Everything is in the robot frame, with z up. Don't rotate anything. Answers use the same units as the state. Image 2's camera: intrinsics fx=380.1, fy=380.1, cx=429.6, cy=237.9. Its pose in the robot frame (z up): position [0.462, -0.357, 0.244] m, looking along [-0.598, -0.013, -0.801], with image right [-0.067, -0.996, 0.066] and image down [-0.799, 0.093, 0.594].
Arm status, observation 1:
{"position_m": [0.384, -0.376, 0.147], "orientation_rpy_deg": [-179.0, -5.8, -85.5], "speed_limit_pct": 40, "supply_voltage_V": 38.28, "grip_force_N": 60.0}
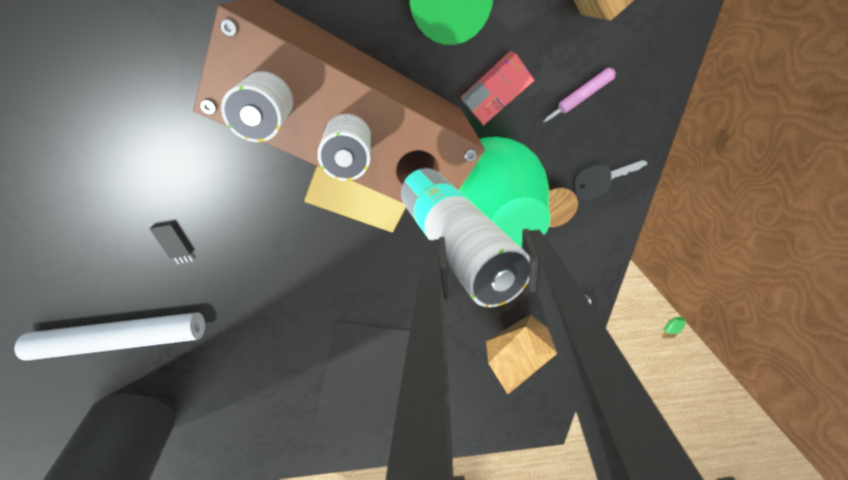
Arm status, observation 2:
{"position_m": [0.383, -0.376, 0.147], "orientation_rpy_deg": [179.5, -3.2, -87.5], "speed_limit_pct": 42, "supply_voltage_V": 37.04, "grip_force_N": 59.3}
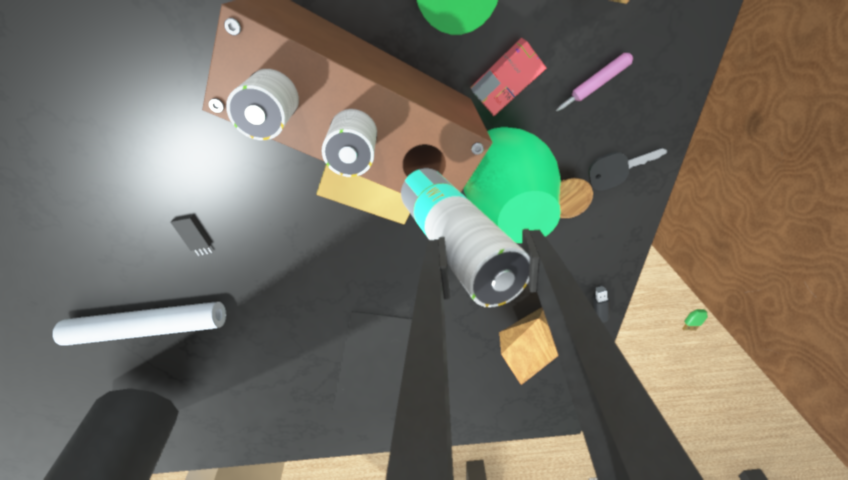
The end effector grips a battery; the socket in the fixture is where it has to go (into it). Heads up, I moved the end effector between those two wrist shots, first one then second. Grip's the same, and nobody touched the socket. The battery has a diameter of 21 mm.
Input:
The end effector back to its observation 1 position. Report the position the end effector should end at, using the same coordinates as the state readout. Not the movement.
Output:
[0.384, -0.376, 0.147]

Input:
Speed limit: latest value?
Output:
42%
